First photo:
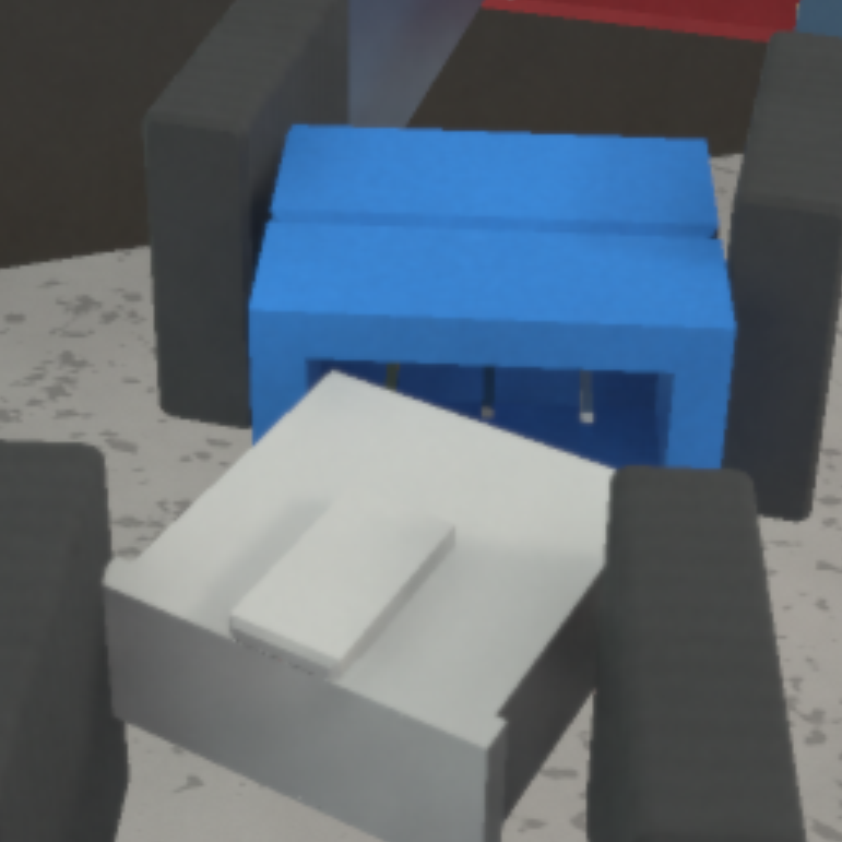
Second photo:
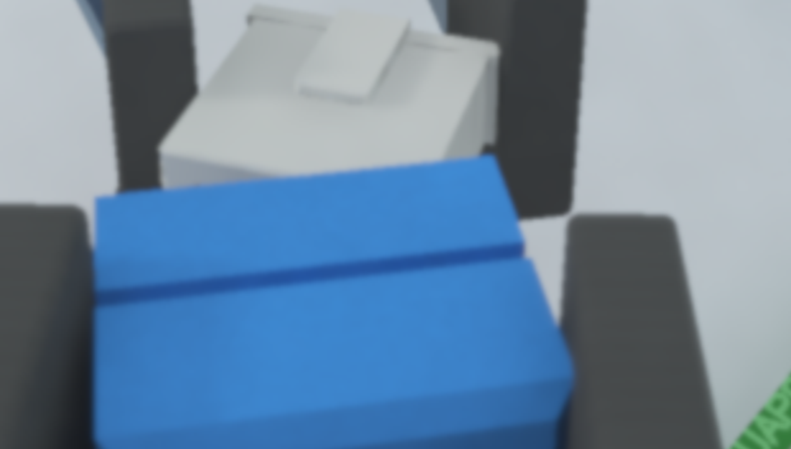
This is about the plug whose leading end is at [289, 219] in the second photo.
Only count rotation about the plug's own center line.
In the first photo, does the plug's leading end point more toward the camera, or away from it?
away
